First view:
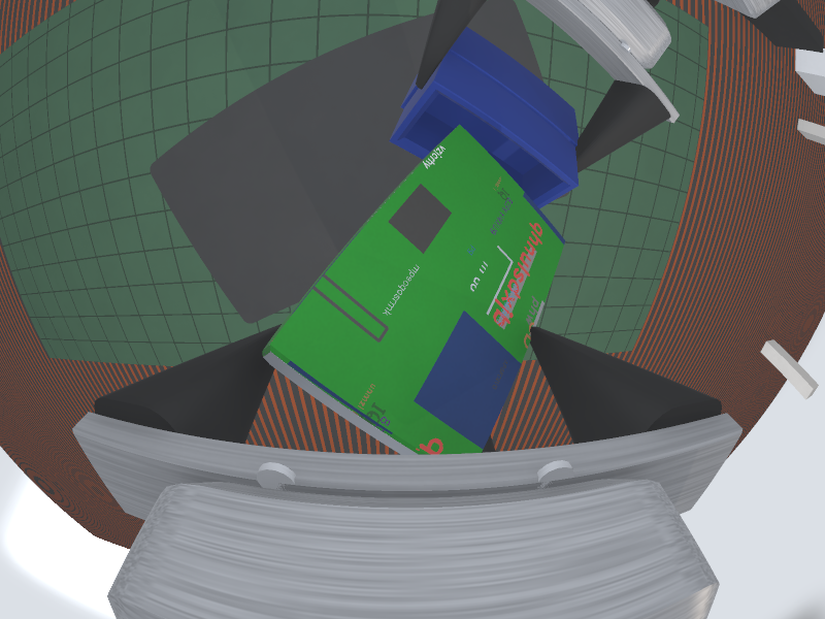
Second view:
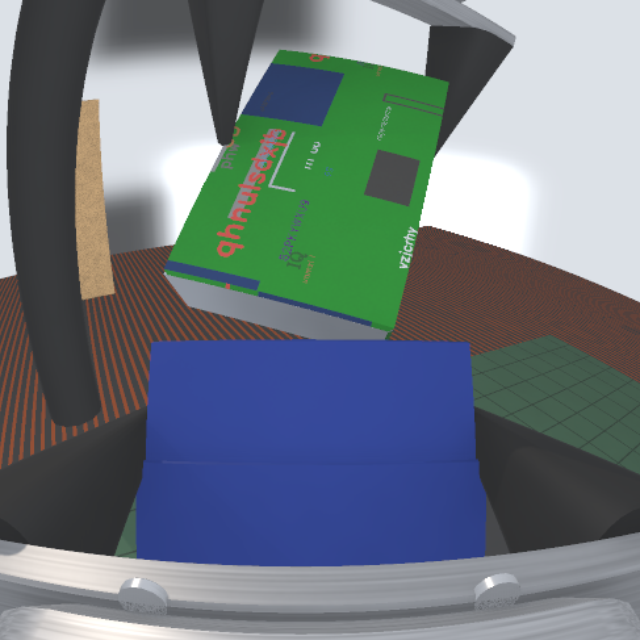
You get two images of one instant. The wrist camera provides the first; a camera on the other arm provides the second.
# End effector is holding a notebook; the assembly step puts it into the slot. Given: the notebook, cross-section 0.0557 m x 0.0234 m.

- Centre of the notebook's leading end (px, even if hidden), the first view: [495, 196]
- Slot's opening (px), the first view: [485, 160]
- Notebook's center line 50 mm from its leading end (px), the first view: [434, 298]
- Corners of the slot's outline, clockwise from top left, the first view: [438, 96], [563, 185], [519, 212], [403, 140]
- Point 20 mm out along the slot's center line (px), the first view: [479, 199]
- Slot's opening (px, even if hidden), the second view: [310, 358]
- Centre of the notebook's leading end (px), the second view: [276, 316]
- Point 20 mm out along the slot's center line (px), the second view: [309, 280]
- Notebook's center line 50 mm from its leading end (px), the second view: [330, 165]
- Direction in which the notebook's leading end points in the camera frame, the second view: [-0.29, 0.94, -0.16]
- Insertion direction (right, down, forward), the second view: [0.00, 0.99, -0.16]
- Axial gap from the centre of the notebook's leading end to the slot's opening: 11.5 mm
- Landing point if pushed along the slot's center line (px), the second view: [276, 361]
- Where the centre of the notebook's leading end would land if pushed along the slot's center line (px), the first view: [498, 175]
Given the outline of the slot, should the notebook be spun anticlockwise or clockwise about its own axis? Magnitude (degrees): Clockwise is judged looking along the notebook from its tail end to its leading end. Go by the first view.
Anticlockwise, 3°
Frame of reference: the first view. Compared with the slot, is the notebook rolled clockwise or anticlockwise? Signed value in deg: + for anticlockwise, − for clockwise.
-3
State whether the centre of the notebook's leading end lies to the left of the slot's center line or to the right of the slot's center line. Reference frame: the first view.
Right
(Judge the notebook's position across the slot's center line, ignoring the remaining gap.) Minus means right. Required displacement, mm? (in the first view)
5.5 mm
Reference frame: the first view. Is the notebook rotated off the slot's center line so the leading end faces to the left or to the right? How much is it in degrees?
Right, 15°
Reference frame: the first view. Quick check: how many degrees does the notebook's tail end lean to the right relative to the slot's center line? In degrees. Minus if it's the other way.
-15
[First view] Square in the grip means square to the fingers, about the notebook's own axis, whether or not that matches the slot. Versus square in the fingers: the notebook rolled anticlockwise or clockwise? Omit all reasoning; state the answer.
Clockwise
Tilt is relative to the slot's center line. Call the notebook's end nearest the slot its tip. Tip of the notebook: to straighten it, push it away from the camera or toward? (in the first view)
Toward
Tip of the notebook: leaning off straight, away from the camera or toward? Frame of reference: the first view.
Away
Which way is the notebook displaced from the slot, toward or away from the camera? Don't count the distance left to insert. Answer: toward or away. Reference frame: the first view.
away
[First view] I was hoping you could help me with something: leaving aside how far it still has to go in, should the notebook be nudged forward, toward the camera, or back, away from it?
forward
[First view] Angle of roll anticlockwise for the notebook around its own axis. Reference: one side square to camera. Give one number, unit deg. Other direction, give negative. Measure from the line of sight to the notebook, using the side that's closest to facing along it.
-21
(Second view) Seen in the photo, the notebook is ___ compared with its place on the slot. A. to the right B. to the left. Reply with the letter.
B
